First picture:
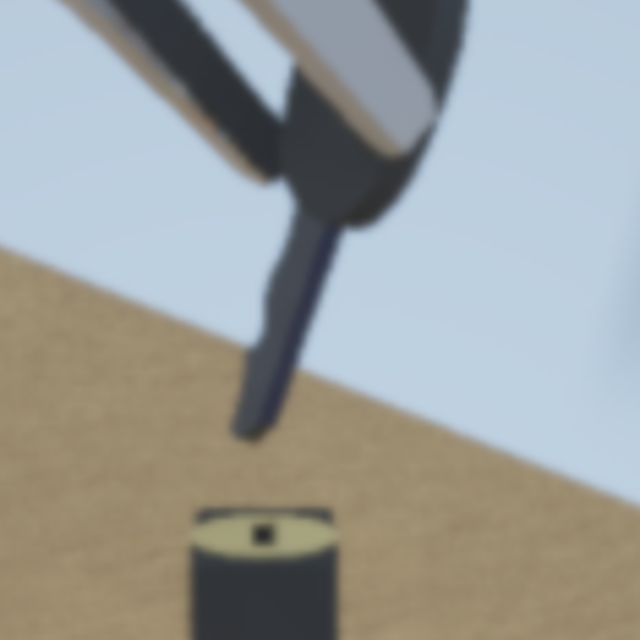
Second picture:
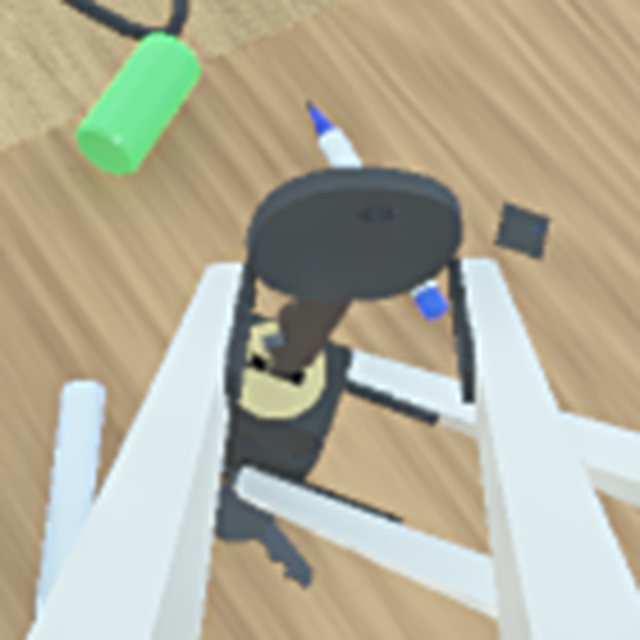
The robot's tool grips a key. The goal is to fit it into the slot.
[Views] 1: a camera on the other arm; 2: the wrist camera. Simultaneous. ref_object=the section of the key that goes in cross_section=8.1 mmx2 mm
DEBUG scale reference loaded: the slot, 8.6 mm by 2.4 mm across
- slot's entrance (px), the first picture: (263, 535)
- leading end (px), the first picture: (242, 437)
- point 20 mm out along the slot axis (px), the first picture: (262, 317)
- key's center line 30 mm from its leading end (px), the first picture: (354, 109)
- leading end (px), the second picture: (276, 368)
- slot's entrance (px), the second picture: (276, 369)
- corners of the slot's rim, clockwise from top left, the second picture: (251, 351), (307, 372), (301, 387), (245, 367)
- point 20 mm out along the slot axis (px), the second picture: (289, 337)
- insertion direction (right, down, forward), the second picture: [-0.14, 0.32, 0.94]
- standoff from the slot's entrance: 9.2 mm
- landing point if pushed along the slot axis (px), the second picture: (271, 381)
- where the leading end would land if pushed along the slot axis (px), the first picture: (243, 534)

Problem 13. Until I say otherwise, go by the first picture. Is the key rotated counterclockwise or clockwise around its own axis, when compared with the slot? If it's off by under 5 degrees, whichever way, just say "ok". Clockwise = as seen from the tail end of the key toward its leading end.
counterclockwise

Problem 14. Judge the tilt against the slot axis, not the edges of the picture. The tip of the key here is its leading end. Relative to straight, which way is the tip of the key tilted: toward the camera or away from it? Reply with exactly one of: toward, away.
away
